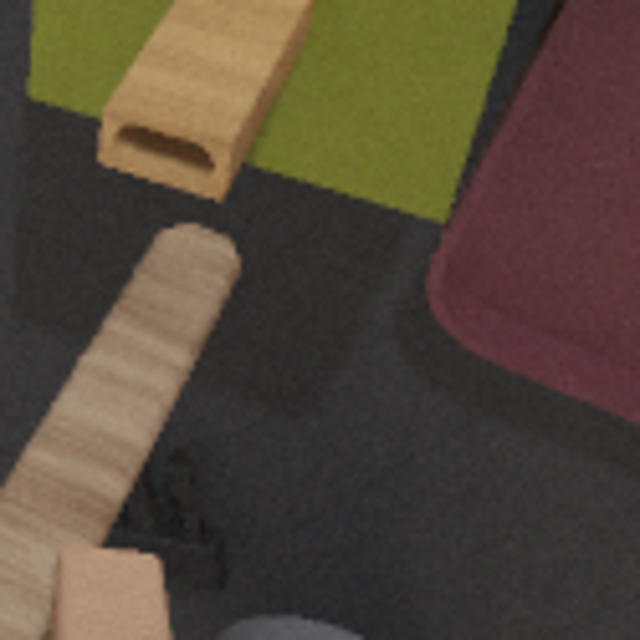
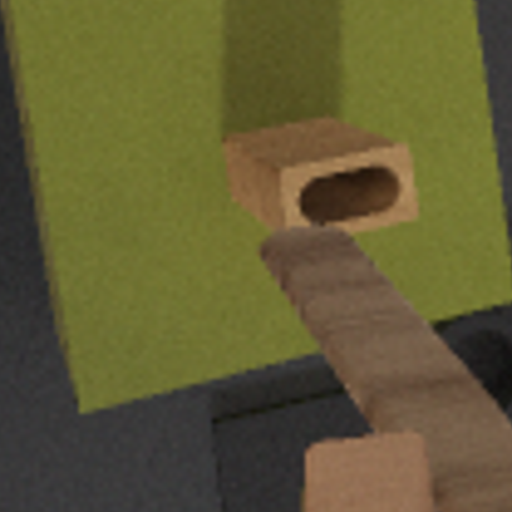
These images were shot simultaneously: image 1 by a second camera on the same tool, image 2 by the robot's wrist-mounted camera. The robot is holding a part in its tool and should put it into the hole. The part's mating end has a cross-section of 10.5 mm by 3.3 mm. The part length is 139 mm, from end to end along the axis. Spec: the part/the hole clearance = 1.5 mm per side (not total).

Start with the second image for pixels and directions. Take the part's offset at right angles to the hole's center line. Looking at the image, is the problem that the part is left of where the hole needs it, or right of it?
It's left of it.
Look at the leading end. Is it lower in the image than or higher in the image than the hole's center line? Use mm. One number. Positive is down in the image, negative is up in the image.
+2.2
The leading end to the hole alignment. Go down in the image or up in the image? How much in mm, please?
2.2 mm up
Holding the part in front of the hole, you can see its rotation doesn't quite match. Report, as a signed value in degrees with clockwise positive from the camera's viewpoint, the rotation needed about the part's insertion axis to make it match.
-5.3 degrees
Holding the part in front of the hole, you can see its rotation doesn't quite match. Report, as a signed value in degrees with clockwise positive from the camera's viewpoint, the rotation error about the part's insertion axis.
+5.3 degrees
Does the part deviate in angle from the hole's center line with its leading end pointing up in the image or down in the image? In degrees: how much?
8.2° up
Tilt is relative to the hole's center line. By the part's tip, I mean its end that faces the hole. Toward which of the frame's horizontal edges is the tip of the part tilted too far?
Toward the top edge
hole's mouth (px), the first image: [163, 152]
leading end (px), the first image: [207, 236]
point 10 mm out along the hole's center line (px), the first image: [136, 199]
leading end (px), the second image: [296, 235]
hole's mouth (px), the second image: [350, 194]
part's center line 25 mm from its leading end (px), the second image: [355, 311]
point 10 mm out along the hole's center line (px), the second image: [371, 206]
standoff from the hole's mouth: 13.3 mm
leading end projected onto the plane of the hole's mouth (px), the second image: [272, 217]
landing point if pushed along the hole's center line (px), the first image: [240, 172]
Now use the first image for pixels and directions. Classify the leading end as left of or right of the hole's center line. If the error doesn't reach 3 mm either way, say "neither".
right
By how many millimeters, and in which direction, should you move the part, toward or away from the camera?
3.3 mm away from the camera
